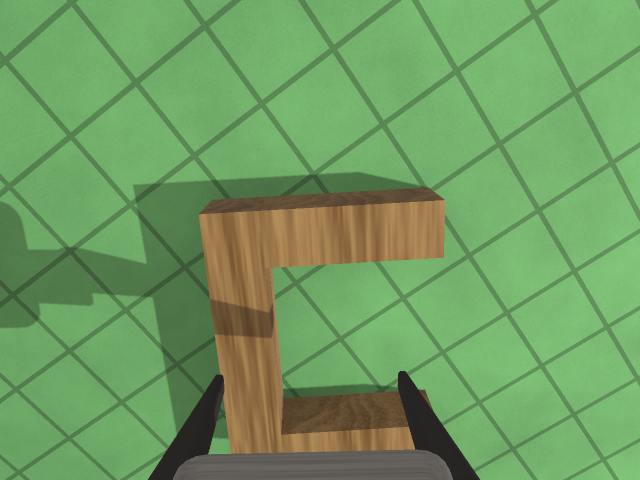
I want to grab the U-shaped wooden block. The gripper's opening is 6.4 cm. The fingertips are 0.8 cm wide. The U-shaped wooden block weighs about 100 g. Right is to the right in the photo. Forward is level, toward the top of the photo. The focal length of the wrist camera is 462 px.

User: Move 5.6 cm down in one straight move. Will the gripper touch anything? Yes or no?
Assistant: Yes

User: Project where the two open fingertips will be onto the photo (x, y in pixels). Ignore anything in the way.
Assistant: (244, 313) and (376, 311)
